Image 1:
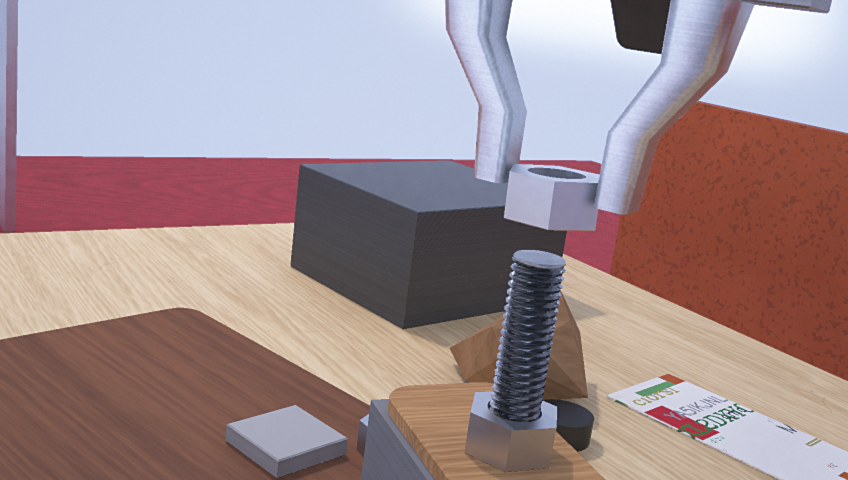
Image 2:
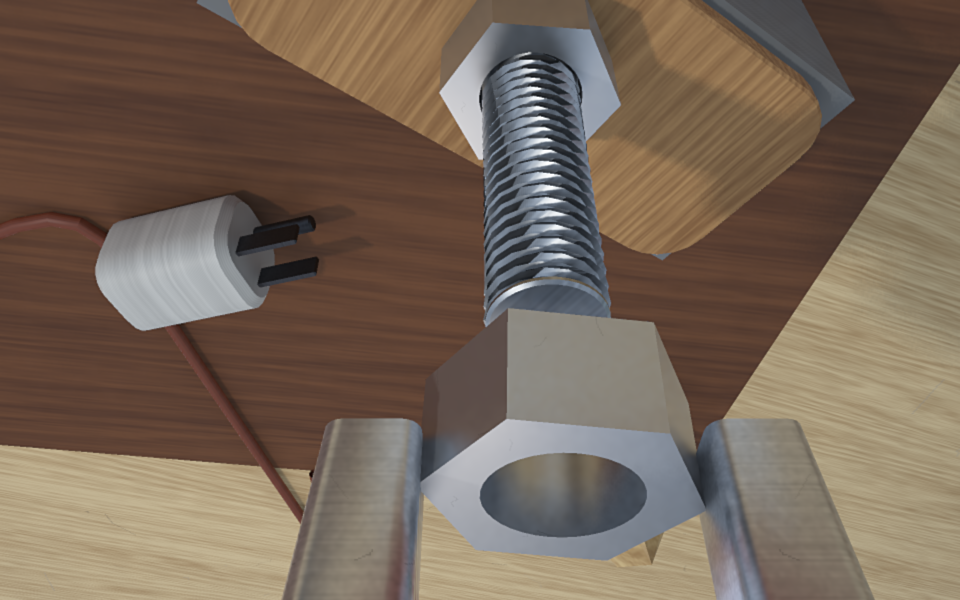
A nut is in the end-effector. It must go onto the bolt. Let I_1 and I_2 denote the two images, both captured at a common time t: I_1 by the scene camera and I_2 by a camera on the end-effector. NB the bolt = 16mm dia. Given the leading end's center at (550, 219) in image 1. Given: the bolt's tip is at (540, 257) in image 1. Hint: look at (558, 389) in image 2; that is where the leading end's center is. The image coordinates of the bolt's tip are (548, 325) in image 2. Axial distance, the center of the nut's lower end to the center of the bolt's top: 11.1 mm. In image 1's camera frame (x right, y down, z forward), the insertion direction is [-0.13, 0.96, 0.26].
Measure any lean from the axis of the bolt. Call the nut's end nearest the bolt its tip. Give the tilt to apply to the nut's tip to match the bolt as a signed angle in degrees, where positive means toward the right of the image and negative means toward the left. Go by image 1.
-2°

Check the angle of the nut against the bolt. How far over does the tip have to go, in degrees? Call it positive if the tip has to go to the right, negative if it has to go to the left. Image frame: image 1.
-2°

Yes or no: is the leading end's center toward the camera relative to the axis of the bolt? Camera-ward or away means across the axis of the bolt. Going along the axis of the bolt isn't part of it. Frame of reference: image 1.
No

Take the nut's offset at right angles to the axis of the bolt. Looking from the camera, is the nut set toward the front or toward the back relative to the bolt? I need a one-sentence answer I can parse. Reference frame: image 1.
It is set toward the back.

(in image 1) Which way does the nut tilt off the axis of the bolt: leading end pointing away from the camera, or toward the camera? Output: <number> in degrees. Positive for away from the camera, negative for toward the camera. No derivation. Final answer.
-1

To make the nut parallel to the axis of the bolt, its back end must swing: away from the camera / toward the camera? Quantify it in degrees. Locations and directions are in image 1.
1° toward

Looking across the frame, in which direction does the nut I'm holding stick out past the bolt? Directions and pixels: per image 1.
To the right.

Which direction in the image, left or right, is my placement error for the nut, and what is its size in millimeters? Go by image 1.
Right, 1.1 mm
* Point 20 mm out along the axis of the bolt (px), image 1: (551, 190)
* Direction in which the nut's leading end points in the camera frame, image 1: [-0.10, 0.97, 0.24]
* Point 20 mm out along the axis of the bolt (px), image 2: (559, 468)
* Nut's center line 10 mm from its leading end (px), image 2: (561, 467)
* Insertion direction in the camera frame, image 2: [0.00, -0.74, 0.68]
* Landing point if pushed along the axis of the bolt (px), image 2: (552, 314)
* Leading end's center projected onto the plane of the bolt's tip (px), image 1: (544, 256)

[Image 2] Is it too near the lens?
Yes

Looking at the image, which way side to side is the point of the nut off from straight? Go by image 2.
Right

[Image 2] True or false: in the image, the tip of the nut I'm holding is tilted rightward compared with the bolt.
True
